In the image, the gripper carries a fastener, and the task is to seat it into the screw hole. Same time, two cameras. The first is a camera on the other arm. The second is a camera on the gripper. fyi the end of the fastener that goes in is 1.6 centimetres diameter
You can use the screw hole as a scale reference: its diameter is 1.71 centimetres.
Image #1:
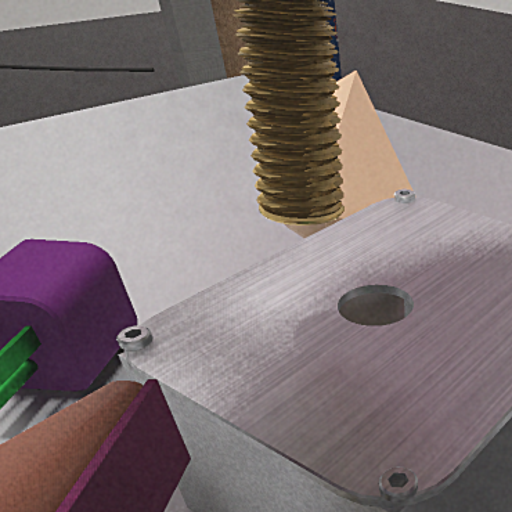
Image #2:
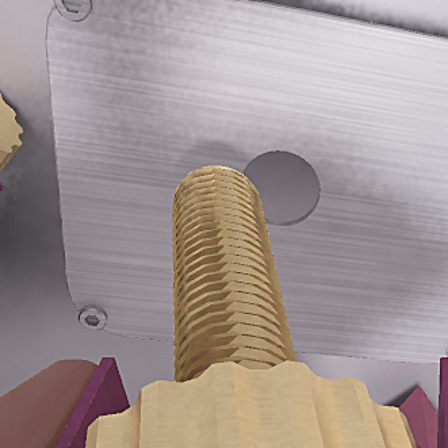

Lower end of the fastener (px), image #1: [302, 211]
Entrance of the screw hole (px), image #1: [375, 304]
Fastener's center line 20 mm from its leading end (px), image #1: [292, 92]
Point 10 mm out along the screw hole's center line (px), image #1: [372, 264]
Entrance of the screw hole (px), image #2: [280, 189]
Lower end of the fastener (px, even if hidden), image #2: [217, 205]
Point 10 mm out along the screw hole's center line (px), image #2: [280, 210]
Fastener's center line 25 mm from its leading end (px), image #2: [225, 275]
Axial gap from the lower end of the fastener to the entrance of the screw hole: 24 mm
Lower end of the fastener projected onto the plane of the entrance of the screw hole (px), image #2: [224, 154]
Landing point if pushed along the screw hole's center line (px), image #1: [318, 319]
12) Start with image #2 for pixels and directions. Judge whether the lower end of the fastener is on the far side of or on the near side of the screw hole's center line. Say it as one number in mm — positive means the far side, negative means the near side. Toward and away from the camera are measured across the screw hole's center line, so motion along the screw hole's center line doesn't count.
-6
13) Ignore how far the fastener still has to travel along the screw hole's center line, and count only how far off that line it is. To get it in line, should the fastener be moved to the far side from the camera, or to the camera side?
To the far side from the camera, 6 mm.
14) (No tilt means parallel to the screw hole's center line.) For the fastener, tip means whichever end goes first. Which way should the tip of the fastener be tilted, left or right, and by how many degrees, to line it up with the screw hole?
Right, 6 degrees
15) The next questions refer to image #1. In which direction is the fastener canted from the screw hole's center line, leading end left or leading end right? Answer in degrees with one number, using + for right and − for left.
-4
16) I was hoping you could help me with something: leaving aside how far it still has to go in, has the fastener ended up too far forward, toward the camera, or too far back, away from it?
forward
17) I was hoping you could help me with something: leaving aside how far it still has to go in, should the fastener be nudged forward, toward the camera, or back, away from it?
back
